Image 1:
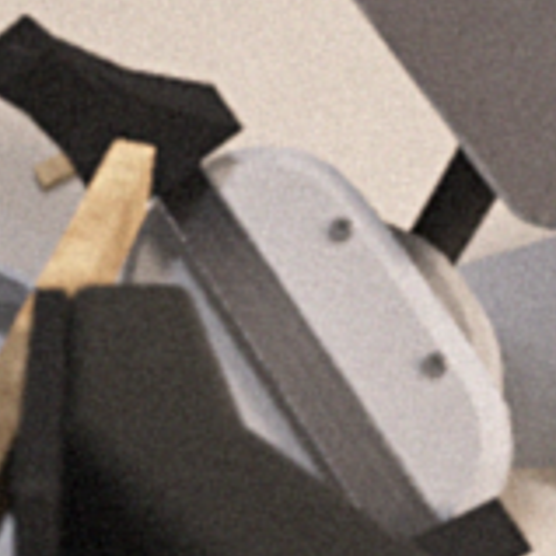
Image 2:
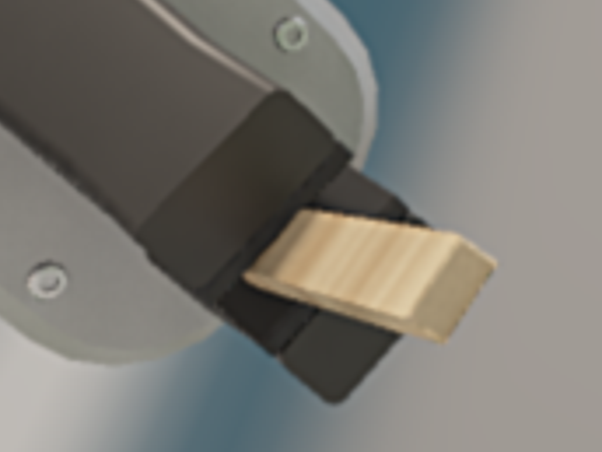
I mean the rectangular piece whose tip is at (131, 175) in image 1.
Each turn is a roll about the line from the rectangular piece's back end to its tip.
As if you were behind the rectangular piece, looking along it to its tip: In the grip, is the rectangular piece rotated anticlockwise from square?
no

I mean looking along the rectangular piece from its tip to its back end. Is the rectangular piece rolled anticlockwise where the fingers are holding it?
yes

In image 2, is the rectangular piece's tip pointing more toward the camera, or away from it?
toward

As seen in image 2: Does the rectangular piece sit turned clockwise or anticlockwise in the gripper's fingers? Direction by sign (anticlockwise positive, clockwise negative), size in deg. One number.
5
